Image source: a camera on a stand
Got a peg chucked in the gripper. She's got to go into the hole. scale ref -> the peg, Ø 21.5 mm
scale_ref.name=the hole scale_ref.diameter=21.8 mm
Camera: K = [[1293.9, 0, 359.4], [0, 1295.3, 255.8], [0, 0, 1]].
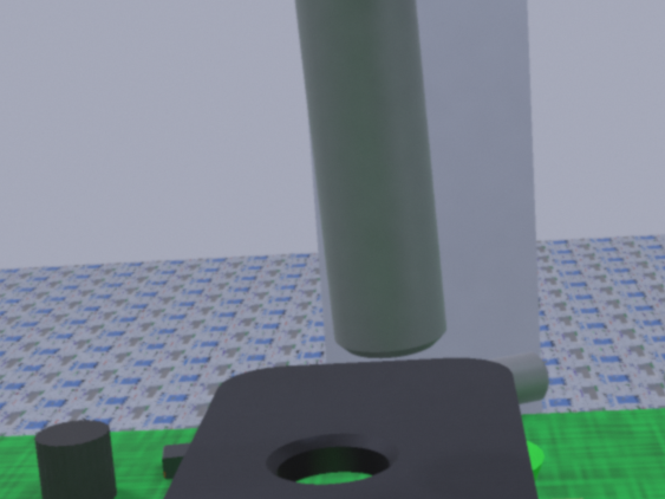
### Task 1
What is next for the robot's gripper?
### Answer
Swing the peg's top 2 degrees right and 2 degrees to the far side, pivoting on its lower end. Shift the peg 12.8 mm left and 1.3 mm to the near side. Then slide it straight in.
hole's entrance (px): (332, 457)
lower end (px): (391, 342)
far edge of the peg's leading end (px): (389, 328)
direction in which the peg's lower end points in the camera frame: [0.11, 0.96, 0.26]
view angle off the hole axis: 69 degrees
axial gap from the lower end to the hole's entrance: 21.8 mm
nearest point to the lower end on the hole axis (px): (324, 349)
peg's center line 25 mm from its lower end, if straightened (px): (383, 213)
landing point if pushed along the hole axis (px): (398, 450)
